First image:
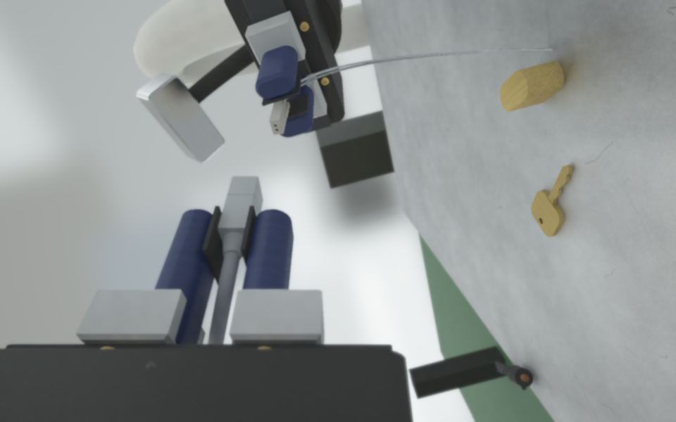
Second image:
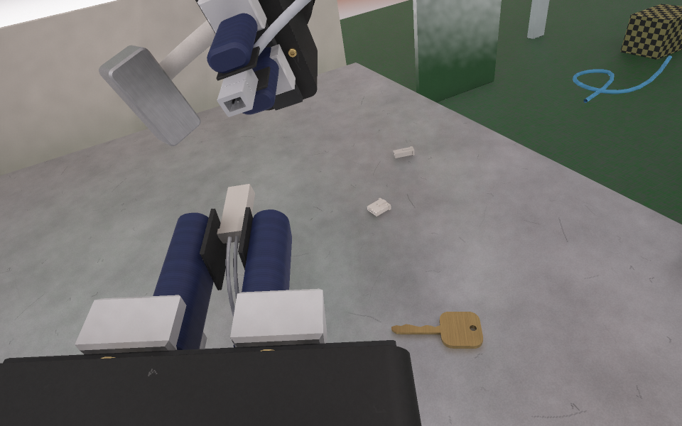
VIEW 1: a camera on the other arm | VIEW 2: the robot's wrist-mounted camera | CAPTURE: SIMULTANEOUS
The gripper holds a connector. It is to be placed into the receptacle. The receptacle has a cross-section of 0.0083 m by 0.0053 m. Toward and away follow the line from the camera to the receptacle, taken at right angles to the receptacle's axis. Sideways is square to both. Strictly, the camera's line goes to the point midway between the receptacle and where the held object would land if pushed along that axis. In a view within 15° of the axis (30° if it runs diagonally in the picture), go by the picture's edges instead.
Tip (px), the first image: [276, 127]
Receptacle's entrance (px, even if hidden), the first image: [248, 189]
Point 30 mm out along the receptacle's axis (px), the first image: [259, 139]
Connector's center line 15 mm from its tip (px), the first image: [280, 110]
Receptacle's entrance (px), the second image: [234, 104]
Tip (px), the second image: [241, 189]
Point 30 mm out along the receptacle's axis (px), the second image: [223, 149]
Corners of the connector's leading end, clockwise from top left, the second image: [228, 186], [250, 183], [255, 192], [233, 195]
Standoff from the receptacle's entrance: 51.8 mm
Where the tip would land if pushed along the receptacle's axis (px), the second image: [257, 104]
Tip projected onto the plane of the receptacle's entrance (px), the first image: [261, 206]
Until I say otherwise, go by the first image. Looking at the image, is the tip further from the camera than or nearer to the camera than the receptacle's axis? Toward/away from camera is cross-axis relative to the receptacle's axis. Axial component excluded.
Further
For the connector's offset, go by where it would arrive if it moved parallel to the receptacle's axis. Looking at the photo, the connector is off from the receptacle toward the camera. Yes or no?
No
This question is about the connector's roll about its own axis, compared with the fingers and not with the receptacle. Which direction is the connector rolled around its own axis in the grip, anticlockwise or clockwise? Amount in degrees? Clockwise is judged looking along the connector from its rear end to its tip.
10° anticlockwise
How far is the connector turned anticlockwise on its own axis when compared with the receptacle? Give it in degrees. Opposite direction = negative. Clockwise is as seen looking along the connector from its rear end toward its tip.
-8
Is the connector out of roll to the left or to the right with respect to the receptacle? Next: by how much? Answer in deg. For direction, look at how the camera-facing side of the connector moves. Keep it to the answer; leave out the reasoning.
8° left
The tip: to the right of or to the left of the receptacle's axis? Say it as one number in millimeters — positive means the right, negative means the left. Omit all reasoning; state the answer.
6.1
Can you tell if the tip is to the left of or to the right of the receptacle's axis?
Right
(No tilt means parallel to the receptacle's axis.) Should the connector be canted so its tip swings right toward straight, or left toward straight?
Right
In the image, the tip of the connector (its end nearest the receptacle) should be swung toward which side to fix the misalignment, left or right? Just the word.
right
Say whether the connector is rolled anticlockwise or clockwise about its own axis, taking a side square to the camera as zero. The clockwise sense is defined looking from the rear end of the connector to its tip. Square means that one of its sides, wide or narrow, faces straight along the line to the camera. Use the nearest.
Clockwise
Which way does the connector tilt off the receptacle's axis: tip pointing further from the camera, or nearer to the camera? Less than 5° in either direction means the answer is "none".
none
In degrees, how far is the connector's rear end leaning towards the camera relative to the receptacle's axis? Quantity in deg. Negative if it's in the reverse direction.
1
